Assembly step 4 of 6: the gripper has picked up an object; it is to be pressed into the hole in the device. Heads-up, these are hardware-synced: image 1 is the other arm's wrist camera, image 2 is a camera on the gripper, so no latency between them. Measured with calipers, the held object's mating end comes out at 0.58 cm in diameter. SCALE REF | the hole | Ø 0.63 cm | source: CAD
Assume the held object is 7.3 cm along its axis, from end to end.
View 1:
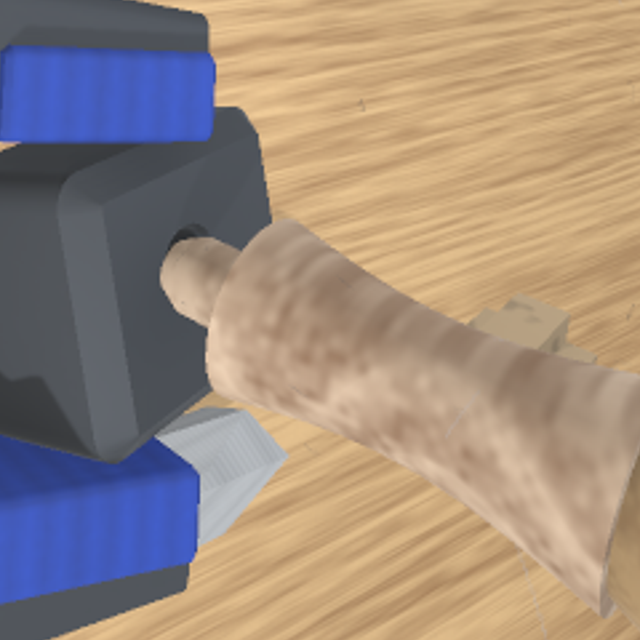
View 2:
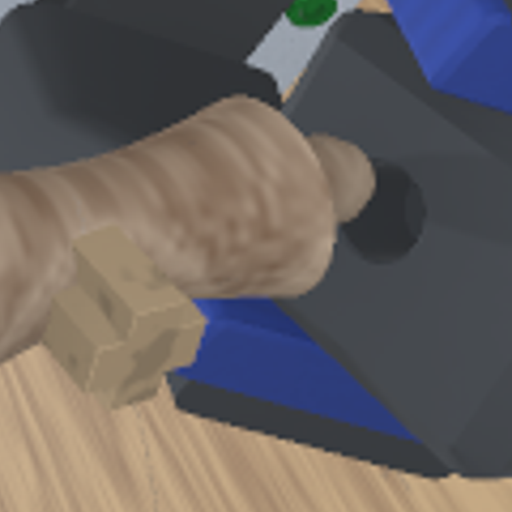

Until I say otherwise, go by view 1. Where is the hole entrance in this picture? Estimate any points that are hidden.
(191, 268)
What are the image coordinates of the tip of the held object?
(177, 265)
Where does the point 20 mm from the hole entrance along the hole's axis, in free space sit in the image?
(433, 292)
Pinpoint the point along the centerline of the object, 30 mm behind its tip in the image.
(581, 467)
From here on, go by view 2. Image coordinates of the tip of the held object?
(351, 172)
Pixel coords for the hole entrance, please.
(377, 211)
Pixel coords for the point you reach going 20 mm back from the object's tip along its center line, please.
(101, 235)
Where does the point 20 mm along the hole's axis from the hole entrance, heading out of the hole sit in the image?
(171, 207)
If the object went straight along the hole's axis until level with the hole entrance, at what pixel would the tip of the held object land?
(358, 173)
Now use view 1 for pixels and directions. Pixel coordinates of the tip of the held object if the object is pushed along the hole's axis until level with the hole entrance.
(169, 264)
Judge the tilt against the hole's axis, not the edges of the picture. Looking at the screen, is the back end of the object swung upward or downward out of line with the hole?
downward
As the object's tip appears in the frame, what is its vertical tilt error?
Tip tilted up
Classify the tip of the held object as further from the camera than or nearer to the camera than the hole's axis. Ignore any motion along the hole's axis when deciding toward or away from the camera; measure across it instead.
nearer
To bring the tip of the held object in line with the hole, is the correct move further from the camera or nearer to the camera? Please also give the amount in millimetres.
further, 2.7 mm
